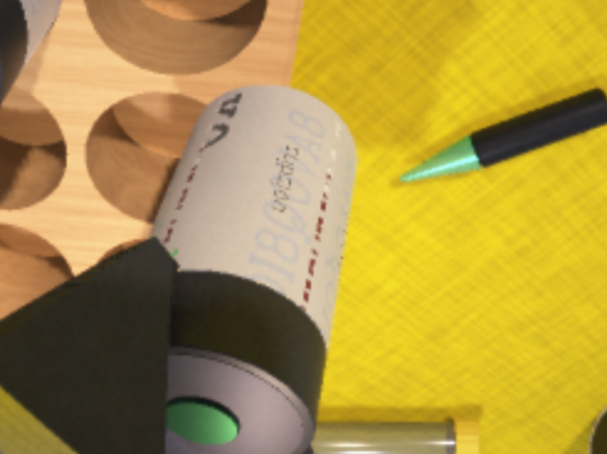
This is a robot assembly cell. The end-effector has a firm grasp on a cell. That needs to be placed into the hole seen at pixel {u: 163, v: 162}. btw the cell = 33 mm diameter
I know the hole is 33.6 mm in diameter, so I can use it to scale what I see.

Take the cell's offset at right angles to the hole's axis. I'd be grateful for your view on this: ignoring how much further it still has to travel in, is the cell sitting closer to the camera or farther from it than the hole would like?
closer
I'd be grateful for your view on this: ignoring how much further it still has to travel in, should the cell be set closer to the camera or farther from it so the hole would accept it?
farther
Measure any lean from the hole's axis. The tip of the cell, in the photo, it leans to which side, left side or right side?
right
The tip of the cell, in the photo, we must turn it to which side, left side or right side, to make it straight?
left
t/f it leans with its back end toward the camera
false
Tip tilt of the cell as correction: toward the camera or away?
As correction, the tip should be tilted 6° away from the camera.
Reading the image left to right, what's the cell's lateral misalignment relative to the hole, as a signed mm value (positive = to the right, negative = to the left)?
+21.5 mm
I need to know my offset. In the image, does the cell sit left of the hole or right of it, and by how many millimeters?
Right of it, 21.5 mm
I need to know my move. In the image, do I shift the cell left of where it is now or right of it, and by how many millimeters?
Left of it, 21.5 mm
